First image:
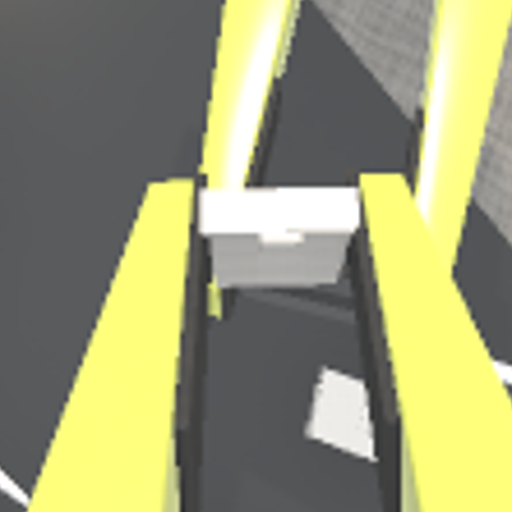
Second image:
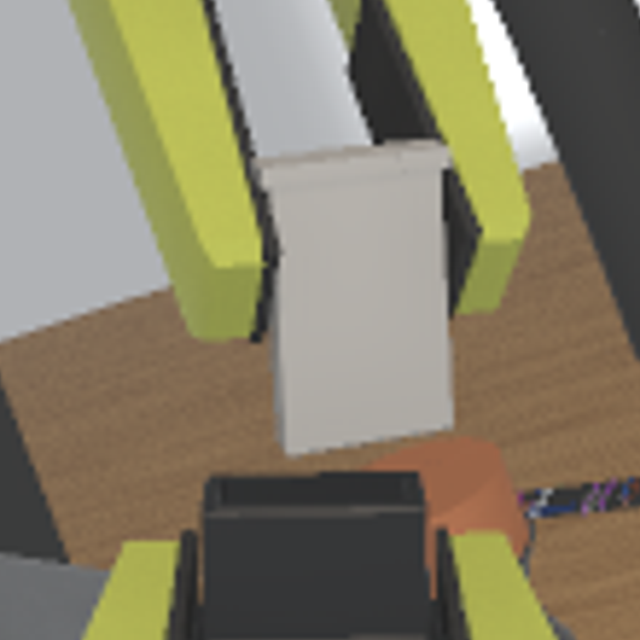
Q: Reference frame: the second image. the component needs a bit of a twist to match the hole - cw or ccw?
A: cw
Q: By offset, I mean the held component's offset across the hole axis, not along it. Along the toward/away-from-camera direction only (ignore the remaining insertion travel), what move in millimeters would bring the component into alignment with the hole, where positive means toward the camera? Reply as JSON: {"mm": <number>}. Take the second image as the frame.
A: {"mm": 6.0}
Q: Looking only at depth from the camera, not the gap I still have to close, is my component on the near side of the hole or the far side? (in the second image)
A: It's on the far side.
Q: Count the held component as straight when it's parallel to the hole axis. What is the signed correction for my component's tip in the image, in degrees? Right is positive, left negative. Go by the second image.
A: -2°
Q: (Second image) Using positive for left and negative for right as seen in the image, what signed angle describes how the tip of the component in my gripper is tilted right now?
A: -2°
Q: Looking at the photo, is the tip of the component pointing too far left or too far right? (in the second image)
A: It's pointing too far right.
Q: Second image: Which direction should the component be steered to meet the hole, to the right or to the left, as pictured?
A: It should be steered to the left.
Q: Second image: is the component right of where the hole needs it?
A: yes
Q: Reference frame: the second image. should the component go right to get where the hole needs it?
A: no
